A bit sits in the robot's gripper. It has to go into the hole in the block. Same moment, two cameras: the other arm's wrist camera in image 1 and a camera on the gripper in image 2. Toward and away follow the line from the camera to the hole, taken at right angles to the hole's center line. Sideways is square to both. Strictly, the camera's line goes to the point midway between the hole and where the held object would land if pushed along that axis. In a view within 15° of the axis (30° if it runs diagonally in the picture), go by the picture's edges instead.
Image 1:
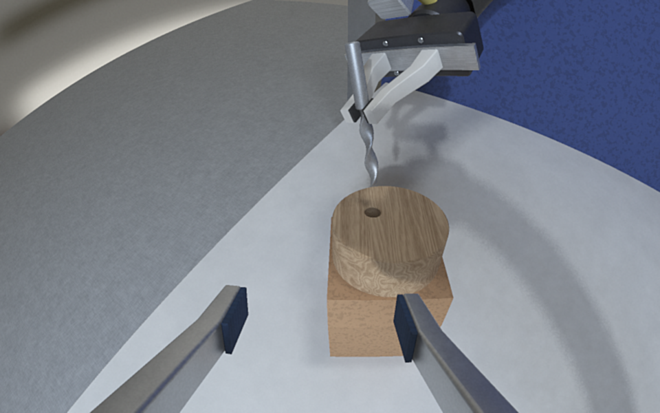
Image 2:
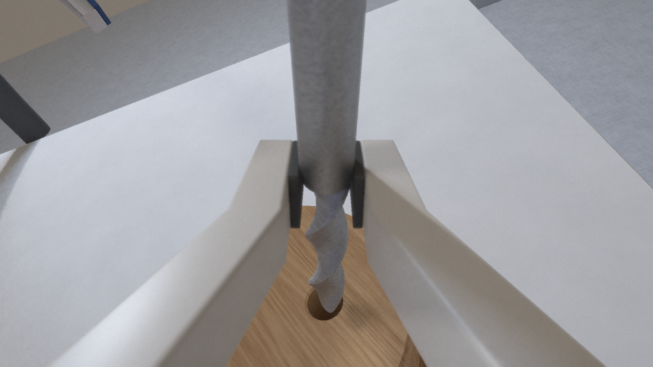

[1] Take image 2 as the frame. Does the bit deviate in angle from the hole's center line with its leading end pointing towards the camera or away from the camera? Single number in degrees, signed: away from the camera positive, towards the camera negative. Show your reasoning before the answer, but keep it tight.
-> Leading end at [326, 296]
50 mm back along its center line: [326, 200]
If it were straight, that would be at [272, 202]
The difference has a component of 21.4 px towards the camera
At about 3.73 px/mm, that's 21.4 / 3.73 = 5.7 mm
Its back end leans asin(5.7 / 50) = 7° that way, so its leading end points away from the camera
Answer: 7

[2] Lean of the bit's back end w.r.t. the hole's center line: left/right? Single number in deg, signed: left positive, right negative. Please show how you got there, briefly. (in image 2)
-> Leading end at [326, 296]
50 mm back along its center line: [326, 200]
If it were straight, that would be at [272, 202]
The difference has a component of 47.0 px right
At about 4.78 px/mm, that's 47.0 / 4.78 = 9.8 mm
Its back end leans asin(9.8 / 50) = 11° that way, so its leading end points left
Answer: -11

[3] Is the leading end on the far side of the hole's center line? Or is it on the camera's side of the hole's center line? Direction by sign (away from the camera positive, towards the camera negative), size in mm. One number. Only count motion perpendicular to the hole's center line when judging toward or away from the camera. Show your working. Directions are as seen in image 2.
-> Image 2: leading end at [326, 296], hole at [324, 301]
Image 1: leading end at [374, 182], hole at [372, 211]
Let g be the gap along the axis, d the offset away from image 2's camera, and s the offset to the right in image 2
s ≈ 1.3 mm
In image 2 it looks 0.9 mm out along the axis: 0.44 g + 0.9 d - 0.01 s = 0.9
In image 1 it looks 22.3 mm out along the axis: 0.79 g - 0.62 d + 0.03 s = 22.3
Solving: g = 20.9 mm, d = -9.2 mm
Answer: -9.2

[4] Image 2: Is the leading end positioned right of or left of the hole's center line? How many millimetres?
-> Right, 1.3 mm
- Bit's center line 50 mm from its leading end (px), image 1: [364, 119]
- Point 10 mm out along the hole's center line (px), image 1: [373, 201]
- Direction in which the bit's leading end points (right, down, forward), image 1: [0.18, 0.87, 0.46]
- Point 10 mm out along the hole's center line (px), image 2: [317, 289]
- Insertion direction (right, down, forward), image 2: [0.23, 0.60, 0.77]
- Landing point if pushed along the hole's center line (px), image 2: [340, 321]
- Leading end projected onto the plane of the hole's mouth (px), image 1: [372, 204]

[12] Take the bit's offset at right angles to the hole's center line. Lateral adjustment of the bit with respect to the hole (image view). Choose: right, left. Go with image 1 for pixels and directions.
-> Right

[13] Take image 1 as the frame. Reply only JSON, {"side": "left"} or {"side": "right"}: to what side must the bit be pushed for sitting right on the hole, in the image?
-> {"side": "right"}
